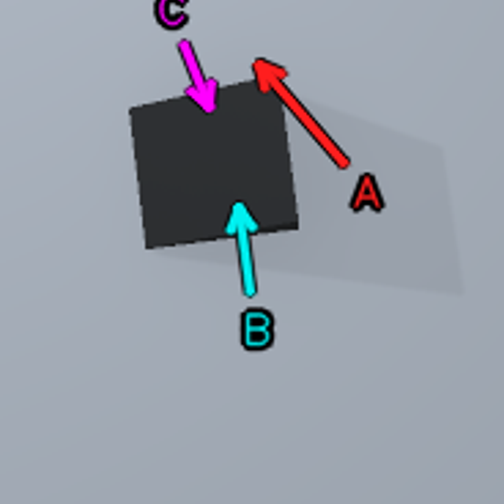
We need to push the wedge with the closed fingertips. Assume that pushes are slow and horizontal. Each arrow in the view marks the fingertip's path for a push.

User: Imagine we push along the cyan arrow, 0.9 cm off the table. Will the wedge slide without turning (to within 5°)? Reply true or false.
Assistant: true

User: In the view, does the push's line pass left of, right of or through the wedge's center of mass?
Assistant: Through it

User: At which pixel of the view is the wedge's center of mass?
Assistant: (233, 162)

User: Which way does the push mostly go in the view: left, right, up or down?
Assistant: up

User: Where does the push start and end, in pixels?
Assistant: From (250, 292) to (238, 207)
